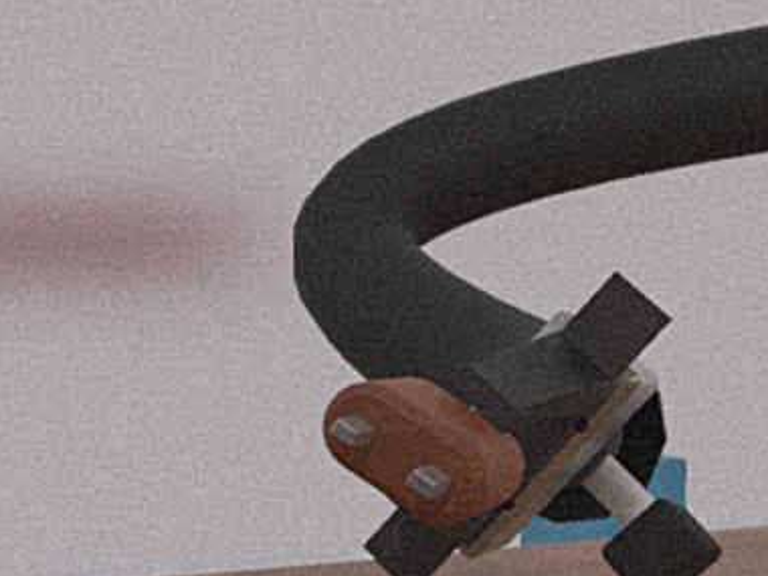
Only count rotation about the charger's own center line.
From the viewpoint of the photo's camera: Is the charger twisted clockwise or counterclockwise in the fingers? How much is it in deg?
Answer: 11° counterclockwise

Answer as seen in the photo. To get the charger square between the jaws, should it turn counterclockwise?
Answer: No
